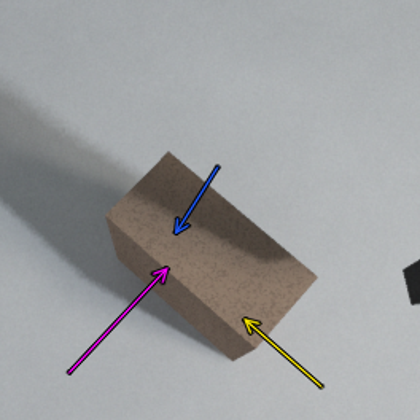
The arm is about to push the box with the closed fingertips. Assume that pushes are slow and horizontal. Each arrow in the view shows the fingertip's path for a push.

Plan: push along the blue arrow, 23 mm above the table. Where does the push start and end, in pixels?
From (217, 167) to (176, 232)

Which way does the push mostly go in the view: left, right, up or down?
down

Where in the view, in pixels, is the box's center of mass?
(203, 266)

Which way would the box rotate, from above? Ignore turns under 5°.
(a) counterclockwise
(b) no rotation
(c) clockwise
a
